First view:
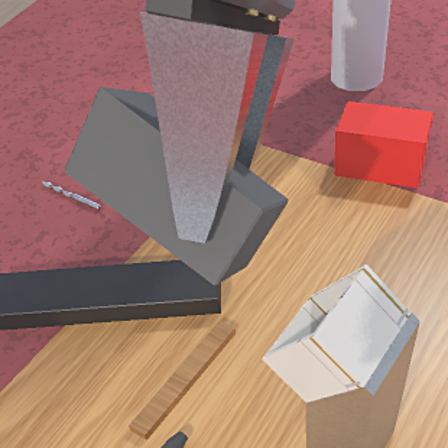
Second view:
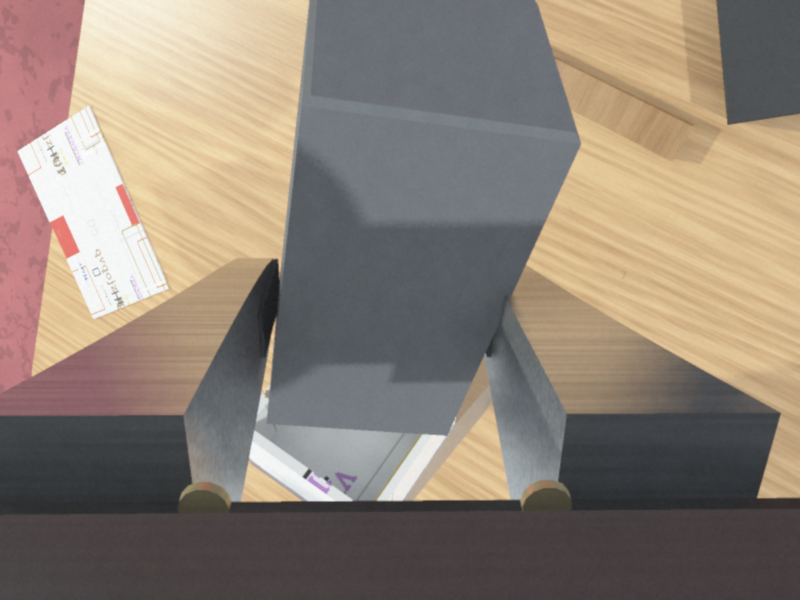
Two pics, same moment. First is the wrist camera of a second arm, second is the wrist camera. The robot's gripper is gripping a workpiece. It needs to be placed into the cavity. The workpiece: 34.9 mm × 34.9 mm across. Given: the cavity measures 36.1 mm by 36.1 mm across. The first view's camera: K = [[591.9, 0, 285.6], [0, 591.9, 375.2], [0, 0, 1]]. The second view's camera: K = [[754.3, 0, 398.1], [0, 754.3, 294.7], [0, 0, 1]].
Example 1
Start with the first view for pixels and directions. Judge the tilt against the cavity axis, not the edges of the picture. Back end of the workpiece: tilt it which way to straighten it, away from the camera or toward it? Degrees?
Toward the camera, 14°
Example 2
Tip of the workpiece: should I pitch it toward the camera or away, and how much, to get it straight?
Away, 14°
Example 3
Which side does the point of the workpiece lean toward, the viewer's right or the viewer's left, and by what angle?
The viewer's right, 9°
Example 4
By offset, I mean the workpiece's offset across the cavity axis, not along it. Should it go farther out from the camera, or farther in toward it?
Farther in toward the camera, 2.0 mm.
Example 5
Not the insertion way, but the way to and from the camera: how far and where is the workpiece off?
2.0 mm too far from the camera
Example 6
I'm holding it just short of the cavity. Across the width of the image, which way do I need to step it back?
To the left.
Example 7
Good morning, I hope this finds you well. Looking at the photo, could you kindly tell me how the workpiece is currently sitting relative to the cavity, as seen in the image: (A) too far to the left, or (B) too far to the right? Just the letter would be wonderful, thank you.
B
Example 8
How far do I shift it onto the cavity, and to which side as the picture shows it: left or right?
3.0 mm to the left
